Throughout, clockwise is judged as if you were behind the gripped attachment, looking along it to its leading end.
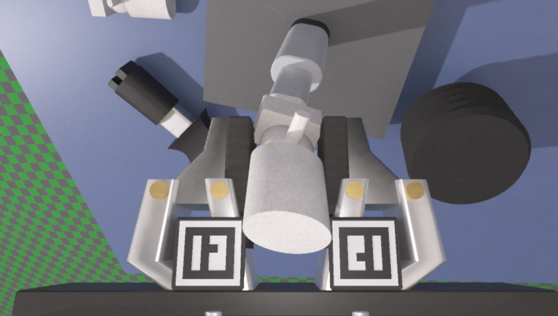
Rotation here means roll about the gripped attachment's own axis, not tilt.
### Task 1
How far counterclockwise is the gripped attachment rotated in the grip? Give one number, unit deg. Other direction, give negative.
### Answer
-18.6
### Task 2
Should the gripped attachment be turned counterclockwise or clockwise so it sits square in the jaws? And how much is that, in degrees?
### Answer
Counterclockwise, 18.6 degrees
